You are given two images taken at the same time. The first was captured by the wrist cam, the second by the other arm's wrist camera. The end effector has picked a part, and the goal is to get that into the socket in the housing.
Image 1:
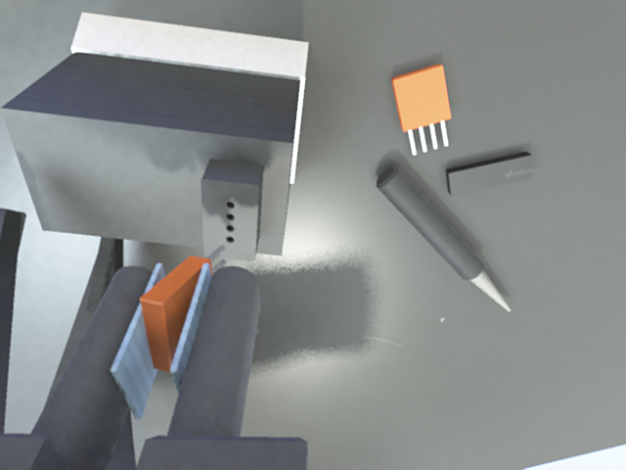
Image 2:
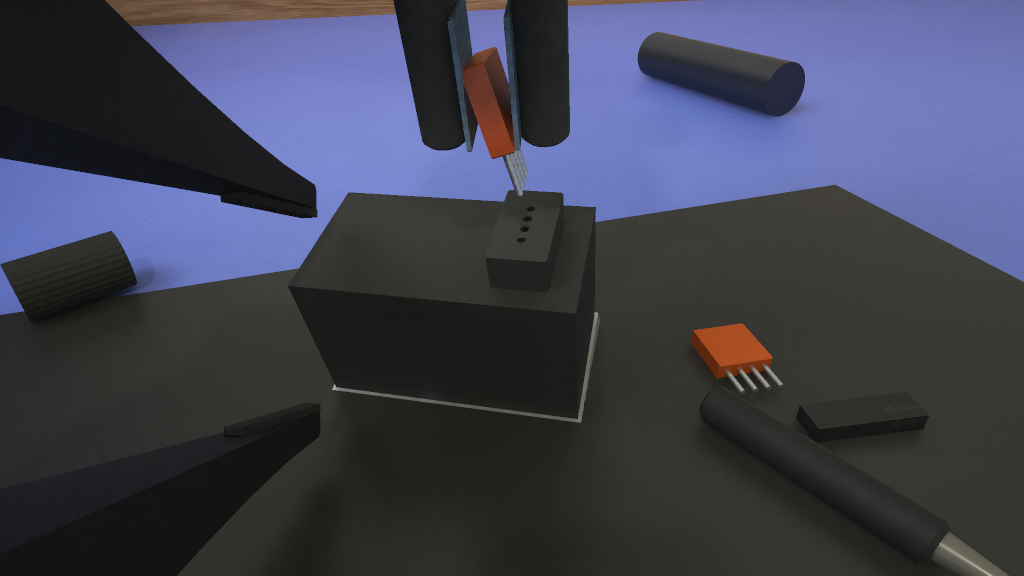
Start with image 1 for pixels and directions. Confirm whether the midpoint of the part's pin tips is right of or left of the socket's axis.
right

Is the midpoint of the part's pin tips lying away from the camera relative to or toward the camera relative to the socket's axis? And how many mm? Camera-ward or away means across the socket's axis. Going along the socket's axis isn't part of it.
away, 2.8 mm

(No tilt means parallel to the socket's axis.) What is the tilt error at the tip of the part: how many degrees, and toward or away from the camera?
9° away from the camera

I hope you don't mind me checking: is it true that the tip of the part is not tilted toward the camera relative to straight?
Yes

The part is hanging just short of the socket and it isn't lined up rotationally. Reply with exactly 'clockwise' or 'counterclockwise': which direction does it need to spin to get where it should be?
clockwise

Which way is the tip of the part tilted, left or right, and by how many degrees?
Right, 19 degrees
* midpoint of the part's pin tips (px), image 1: (224,269)
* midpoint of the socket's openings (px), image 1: (229,223)
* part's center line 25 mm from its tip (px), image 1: (156,337)
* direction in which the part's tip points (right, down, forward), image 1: [0.30, -0.41, 0.86]
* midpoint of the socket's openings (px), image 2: (526,223)
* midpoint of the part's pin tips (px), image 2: (523,184)
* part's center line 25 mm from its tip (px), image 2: (478,58)
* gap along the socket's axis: 12.4 mm
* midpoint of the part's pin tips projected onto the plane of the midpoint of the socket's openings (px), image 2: (527,232)
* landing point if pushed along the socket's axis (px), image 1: (233,233)

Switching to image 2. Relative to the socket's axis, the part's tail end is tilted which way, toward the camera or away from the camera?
away

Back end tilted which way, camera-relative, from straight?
Away from the camera.
